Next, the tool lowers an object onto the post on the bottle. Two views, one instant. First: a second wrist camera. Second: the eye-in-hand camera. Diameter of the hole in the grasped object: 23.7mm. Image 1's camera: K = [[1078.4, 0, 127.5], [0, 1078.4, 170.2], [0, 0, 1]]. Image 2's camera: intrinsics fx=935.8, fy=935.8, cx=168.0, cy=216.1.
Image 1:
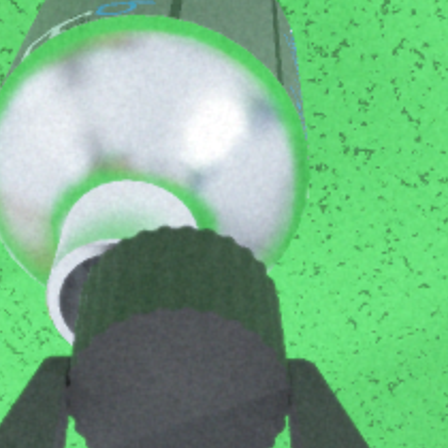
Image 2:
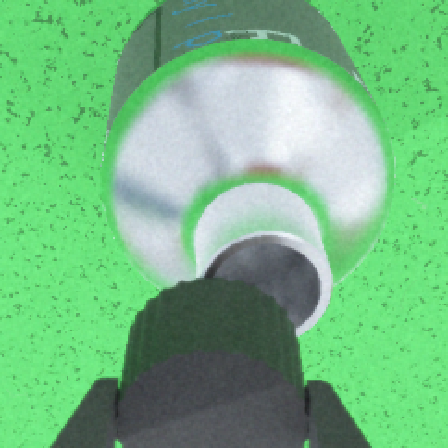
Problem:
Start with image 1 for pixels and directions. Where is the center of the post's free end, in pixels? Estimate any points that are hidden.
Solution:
[119, 305]
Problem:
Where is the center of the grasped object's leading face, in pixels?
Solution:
[178, 311]
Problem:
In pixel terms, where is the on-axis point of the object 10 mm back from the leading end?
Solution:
[178, 355]
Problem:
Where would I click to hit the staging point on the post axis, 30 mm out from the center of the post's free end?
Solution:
[95, 442]
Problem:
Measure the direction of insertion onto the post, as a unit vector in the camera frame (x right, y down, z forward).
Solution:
[0.09, -0.46, 0.88]
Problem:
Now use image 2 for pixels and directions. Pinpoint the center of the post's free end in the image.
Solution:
[265, 291]
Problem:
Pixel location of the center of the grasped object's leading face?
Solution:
[212, 350]
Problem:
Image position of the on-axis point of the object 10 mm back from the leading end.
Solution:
[212, 389]
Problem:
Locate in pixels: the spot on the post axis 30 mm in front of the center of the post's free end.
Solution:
[286, 407]
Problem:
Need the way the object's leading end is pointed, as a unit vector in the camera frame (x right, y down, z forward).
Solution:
[0.05, -0.46, 0.89]
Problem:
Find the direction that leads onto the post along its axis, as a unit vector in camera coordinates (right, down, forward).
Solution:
[0.00, -0.46, 0.89]
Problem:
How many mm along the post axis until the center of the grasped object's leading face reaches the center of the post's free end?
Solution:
8.7 mm
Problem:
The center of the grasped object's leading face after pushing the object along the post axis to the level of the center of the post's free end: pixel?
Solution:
[210, 320]
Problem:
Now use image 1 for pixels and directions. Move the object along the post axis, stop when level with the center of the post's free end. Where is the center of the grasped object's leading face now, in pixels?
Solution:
[182, 276]
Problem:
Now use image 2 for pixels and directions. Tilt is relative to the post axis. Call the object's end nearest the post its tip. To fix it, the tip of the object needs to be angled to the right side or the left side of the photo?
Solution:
It needs to be angled to the left side.
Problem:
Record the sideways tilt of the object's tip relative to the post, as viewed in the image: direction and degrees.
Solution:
Right, 3°
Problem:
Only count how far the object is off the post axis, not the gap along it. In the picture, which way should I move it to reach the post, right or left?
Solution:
right
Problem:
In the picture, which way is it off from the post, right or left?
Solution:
left
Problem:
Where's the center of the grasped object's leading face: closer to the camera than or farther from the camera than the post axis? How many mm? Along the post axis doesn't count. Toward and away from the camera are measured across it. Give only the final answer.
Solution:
4.4 mm farther
